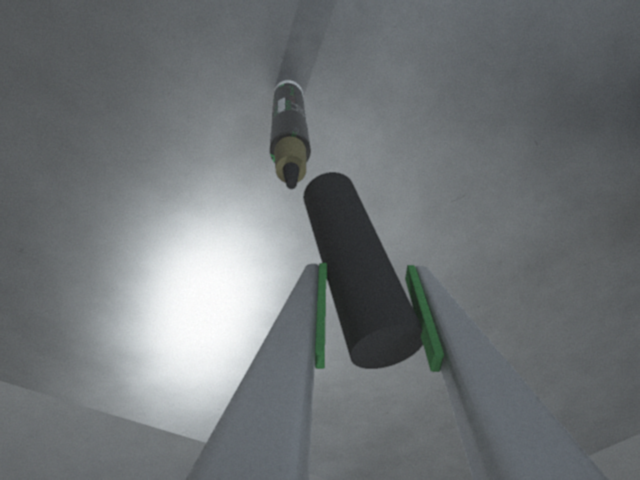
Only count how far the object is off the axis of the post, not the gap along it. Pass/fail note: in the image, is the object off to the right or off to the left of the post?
Off to the right
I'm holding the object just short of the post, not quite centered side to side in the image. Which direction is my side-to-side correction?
Leftward.
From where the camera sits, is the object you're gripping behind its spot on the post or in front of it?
Behind
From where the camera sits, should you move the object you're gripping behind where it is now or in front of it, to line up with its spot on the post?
In front
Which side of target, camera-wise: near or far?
Far.
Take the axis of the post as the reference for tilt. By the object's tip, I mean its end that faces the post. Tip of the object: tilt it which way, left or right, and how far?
7° to the right
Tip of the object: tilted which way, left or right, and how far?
7° to the left
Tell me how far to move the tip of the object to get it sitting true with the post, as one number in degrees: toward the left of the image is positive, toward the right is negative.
-7°
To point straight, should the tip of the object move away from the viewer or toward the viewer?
away
